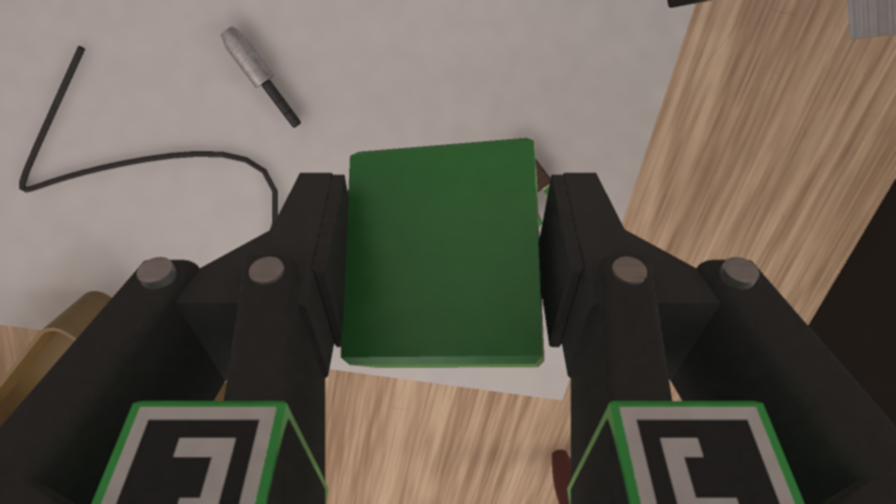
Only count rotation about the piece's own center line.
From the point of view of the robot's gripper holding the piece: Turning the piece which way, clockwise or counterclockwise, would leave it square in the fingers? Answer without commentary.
clockwise

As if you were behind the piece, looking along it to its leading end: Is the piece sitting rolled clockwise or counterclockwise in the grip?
counterclockwise

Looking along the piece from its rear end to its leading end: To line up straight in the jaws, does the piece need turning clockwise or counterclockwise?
clockwise
